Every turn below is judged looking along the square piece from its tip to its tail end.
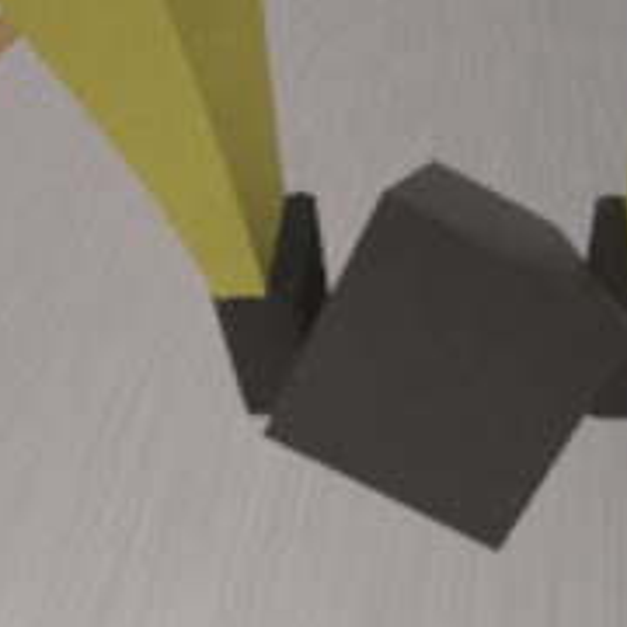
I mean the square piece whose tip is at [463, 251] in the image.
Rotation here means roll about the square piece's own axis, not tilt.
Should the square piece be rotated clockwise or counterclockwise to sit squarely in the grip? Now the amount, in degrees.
27.9° clockwise
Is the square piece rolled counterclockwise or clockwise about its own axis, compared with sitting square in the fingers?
counterclockwise
